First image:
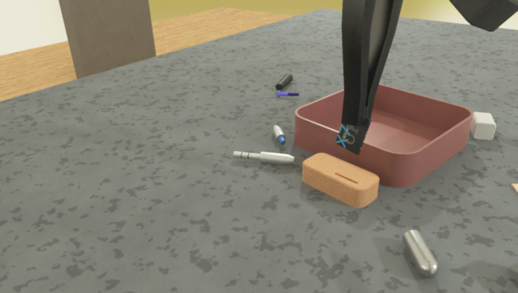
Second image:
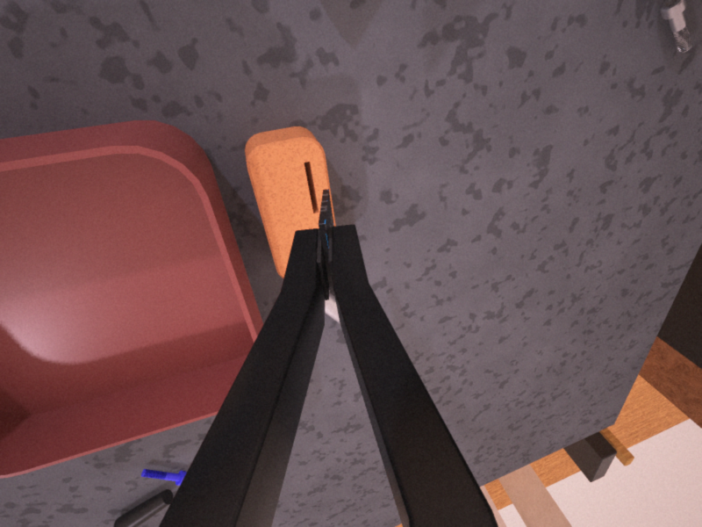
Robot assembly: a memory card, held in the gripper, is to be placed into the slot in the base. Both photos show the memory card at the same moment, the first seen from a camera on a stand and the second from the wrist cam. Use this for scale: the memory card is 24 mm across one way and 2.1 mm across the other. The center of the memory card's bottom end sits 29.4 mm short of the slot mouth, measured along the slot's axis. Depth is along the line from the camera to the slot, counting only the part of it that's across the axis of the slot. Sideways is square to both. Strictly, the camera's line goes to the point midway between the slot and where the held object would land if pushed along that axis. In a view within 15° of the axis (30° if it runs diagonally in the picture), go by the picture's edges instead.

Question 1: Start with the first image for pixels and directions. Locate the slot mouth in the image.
[346, 178]

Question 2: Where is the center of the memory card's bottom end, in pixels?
[346, 149]

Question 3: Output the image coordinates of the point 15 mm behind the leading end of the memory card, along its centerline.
[352, 133]

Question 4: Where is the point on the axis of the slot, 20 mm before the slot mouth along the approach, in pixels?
[347, 158]

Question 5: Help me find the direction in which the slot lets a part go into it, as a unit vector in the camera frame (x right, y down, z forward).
[0.02, 0.88, 0.47]

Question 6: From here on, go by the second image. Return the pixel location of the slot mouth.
[311, 188]

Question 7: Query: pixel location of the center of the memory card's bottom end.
[330, 219]

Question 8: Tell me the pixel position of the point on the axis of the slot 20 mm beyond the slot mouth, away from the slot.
[321, 207]

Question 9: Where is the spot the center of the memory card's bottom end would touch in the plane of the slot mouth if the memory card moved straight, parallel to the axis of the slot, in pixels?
[315, 190]

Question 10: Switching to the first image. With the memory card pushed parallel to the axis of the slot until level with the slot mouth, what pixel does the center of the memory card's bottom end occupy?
[344, 178]

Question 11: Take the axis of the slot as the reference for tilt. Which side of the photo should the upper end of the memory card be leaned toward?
The left.

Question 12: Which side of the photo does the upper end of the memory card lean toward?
The right.

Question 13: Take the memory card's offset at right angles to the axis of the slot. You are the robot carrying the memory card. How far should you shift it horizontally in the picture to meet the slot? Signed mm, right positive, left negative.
+2 mm

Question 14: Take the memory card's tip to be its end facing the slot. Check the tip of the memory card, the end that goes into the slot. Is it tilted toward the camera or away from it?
Toward the camera

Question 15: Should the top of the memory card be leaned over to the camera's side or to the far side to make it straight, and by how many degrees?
To the camera's side, 8.2 degrees.

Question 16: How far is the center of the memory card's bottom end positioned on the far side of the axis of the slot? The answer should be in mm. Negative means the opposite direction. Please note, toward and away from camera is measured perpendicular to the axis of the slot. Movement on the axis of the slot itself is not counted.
-1

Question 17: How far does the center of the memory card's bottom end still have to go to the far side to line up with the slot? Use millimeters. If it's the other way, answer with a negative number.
+1
